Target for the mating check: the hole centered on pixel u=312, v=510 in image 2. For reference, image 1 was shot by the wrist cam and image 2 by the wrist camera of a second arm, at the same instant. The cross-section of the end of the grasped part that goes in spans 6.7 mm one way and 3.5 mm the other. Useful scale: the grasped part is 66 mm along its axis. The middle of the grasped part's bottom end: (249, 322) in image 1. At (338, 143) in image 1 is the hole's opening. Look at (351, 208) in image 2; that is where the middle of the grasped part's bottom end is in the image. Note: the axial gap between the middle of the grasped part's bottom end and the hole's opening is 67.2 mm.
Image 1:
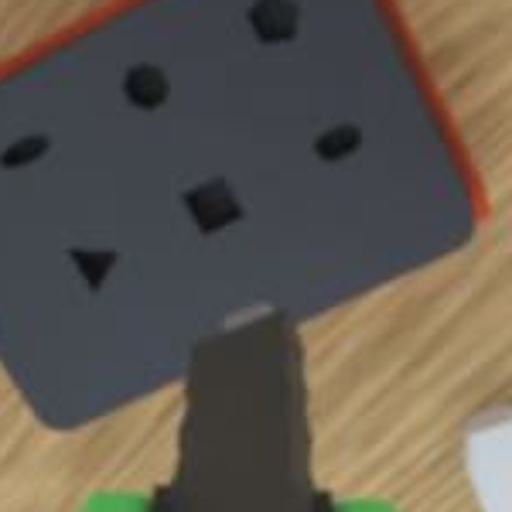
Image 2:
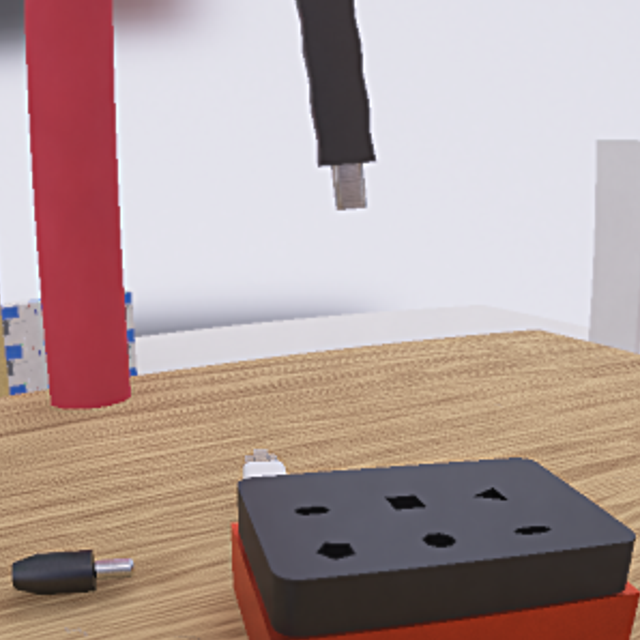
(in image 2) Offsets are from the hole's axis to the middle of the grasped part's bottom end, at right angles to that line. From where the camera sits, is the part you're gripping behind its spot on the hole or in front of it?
Behind
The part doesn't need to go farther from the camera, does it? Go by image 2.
No, it doesn't.
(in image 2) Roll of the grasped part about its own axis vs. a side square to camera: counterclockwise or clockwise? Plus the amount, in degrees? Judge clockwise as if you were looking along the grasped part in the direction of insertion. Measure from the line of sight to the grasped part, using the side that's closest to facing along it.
Hard to tell from this view: probably between 0 deg and 31 deg counterclockwise. I'd look again from closer, or from another side.
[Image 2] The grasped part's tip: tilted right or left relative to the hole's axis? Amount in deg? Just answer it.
5 deg right
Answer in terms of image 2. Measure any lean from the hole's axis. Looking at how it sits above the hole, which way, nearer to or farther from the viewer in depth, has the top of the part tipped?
Toward the viewer
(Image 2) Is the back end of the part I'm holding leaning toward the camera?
Yes.
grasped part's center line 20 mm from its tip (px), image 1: (247, 382)
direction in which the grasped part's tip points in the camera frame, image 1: [-0.03, -0.39, 0.92]
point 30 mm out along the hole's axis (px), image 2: (312, 382)
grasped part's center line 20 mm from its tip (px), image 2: (340, 115)
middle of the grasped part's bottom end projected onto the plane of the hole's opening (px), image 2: (349, 507)
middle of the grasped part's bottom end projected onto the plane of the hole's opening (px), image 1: (288, 167)
